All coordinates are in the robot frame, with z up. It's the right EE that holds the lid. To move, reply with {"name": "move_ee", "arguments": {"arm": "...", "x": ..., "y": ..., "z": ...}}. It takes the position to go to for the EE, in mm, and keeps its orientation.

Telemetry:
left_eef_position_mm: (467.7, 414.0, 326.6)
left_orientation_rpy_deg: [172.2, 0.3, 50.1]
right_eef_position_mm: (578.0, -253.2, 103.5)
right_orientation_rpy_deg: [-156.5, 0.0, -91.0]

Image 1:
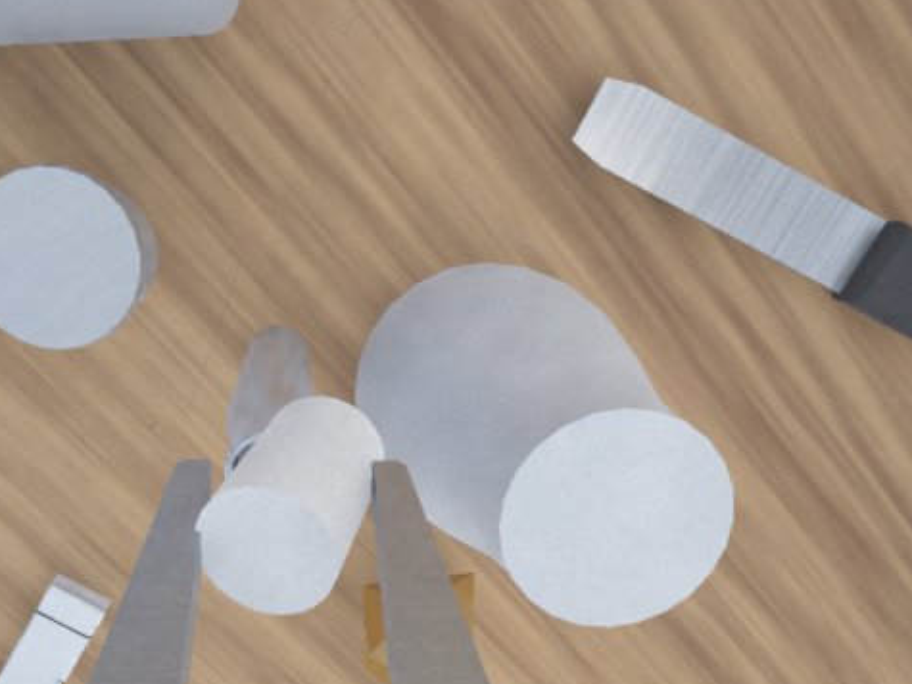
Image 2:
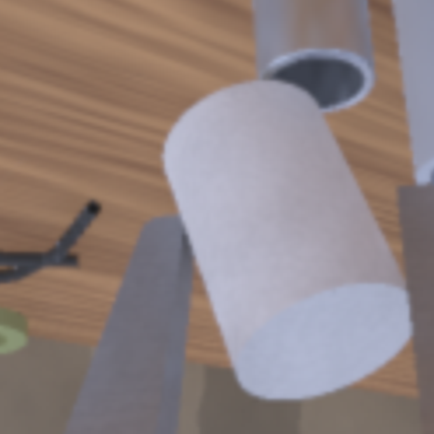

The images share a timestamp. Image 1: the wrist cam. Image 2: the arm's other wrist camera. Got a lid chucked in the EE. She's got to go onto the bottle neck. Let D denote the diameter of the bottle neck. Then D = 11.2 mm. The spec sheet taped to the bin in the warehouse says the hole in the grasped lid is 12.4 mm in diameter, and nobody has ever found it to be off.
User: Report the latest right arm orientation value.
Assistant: [-156.5, 0.0, -91.0]
